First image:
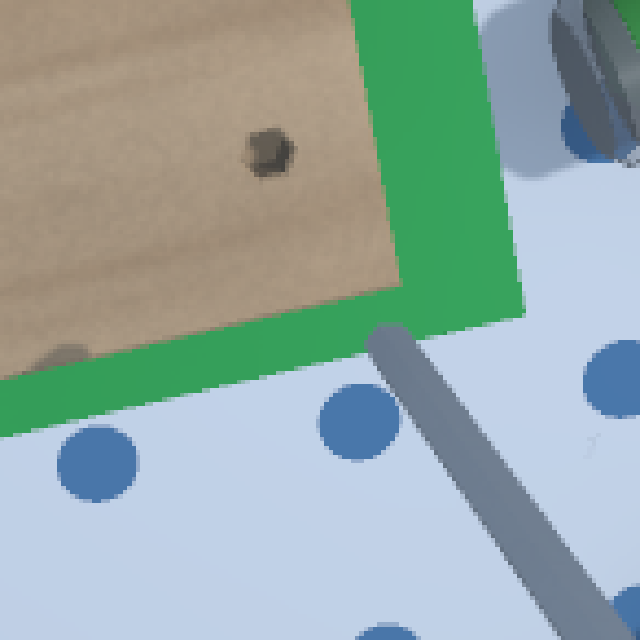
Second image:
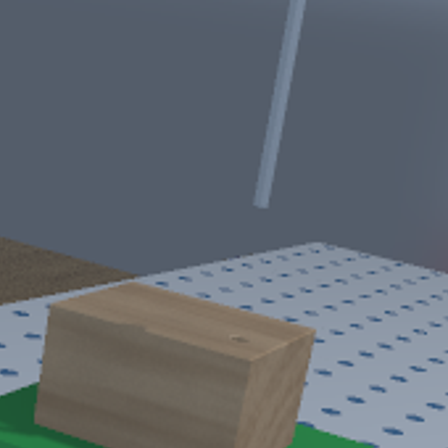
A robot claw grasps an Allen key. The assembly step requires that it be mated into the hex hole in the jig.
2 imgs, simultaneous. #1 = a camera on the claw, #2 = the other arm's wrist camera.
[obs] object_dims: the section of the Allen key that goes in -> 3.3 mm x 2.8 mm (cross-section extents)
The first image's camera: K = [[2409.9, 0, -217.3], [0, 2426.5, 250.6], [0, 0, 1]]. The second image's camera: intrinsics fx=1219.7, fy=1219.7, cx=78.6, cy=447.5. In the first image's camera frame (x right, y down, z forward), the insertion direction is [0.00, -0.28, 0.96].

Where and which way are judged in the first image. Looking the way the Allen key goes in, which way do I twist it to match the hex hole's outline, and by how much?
Counterclockwise, 14°
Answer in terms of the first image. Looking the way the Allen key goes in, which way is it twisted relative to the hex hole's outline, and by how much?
Clockwise, 14°
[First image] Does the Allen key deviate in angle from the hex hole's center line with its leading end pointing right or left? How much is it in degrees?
1° left
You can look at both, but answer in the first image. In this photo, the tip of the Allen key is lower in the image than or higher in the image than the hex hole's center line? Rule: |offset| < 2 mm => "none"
lower
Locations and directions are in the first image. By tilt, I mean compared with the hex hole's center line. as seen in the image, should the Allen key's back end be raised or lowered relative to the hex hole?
it should be raised.
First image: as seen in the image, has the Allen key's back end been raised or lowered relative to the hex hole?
it's been lowered.
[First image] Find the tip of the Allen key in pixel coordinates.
[387, 343]
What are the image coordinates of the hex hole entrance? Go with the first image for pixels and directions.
[267, 154]
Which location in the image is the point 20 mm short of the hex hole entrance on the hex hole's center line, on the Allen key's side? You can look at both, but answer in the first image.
[324, 227]
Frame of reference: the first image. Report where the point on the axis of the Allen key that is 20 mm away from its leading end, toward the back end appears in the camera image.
[478, 471]
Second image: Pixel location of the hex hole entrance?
[239, 338]
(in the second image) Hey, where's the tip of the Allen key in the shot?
[260, 206]
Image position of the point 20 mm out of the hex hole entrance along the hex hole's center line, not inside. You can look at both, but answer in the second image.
[257, 247]
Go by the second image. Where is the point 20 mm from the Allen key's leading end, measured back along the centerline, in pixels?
[279, 105]
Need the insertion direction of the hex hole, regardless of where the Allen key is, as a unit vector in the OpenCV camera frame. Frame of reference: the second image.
[-0.14, 0.93, 0.35]
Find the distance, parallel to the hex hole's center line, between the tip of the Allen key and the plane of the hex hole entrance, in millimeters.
29.1 mm
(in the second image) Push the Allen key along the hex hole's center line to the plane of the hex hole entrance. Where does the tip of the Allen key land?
[234, 344]
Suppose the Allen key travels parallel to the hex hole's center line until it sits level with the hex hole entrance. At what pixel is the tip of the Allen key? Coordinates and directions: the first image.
[296, 221]
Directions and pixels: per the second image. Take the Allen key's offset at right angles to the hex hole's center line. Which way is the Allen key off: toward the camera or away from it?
Toward the camera, 5.7 mm.
